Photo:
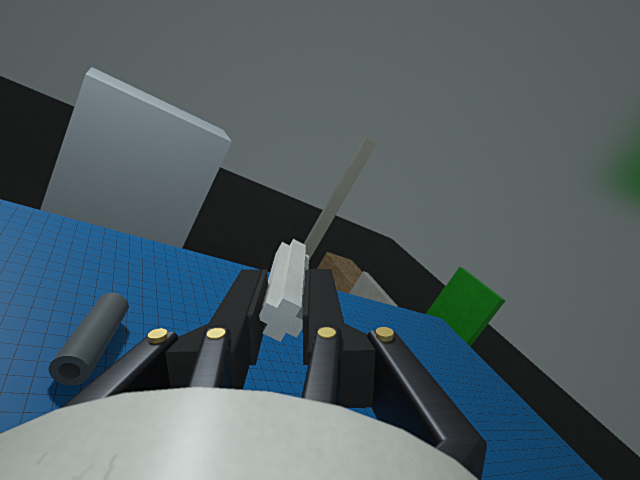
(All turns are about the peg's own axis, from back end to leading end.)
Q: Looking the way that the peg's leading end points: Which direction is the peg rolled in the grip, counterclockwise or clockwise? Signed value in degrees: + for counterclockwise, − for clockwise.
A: -29
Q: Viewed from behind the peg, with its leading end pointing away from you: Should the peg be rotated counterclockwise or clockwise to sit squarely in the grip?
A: Counterclockwise
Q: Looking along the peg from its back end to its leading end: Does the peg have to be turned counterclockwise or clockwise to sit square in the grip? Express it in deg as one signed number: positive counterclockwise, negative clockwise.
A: 29
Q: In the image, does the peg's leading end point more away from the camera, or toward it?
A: Away
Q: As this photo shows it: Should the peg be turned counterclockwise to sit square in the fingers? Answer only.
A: Yes
